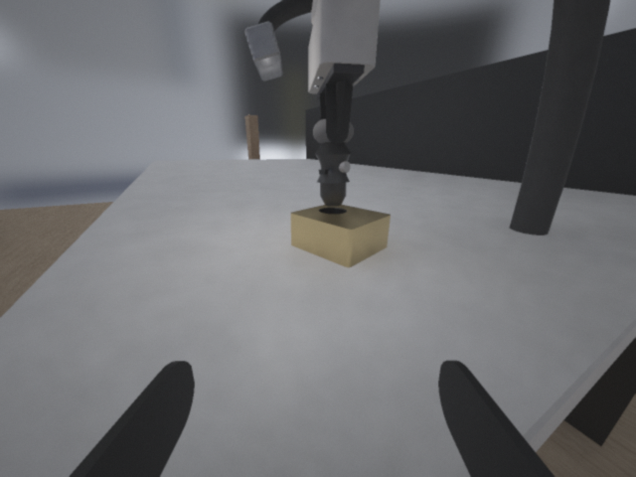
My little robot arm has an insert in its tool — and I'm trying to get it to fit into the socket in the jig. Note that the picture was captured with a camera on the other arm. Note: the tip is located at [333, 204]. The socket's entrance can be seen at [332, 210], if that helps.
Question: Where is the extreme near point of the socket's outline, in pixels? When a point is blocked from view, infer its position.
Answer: [332, 213]
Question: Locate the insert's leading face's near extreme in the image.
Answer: [333, 206]
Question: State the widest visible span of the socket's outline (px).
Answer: 27 px
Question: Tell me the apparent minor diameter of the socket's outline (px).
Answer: 6 px
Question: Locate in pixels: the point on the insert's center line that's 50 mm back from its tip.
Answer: [333, 158]
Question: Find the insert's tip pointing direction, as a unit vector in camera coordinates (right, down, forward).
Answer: [0.02, 0.95, 0.30]
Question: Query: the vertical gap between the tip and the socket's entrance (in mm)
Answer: 5.6 mm
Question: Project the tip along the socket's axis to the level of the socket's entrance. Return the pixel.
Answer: [332, 209]
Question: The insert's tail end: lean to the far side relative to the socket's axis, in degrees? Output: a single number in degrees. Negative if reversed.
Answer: 3
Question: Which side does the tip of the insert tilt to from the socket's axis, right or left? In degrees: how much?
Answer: right, 2°
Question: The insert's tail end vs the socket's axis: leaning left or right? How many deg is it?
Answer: left, 2°
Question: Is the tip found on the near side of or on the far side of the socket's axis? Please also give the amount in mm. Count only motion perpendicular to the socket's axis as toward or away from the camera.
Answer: Unclear from this view: probably between 11.0 mm to the near side and 9.0 mm to the far side. I'd look again from closer, or from another side.
